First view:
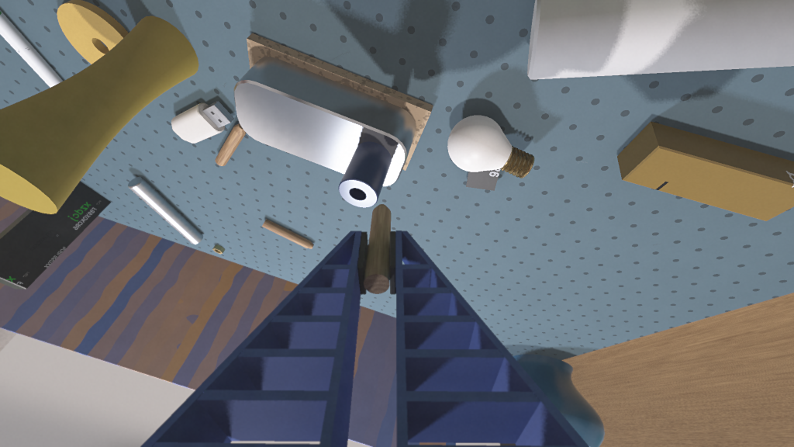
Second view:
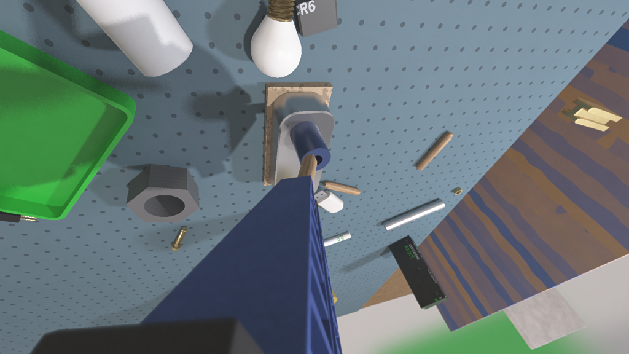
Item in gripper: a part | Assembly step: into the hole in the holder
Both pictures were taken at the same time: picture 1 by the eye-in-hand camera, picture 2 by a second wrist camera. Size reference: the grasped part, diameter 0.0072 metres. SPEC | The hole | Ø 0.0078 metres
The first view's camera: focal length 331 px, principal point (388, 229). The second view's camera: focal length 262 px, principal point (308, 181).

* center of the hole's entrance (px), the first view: (357, 194)
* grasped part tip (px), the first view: (382, 208)
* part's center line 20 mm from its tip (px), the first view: (380, 235)
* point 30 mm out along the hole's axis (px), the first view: (333, 252)
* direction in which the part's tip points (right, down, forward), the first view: [0.02, -0.52, 0.85]
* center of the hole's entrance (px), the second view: (316, 160)
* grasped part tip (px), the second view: (310, 157)
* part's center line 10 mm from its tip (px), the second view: (307, 169)
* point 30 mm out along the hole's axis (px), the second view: (334, 204)
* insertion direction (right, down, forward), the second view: [-0.28, -0.74, 0.61]
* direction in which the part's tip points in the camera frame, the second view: [0.14, -0.64, 0.75]
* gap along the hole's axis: 8 mm
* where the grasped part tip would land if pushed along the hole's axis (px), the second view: (306, 145)
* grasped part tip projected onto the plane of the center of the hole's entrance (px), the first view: (387, 193)

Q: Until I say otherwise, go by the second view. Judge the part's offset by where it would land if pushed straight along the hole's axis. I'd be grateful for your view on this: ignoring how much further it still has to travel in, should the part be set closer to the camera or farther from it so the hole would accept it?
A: farther

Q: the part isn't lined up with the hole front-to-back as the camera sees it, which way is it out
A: forward, toward the camera

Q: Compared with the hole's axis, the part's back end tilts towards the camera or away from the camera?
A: towards

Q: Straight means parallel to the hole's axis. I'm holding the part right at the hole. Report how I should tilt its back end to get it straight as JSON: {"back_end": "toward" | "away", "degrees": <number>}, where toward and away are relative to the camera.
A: {"back_end": "away", "degrees": 18}
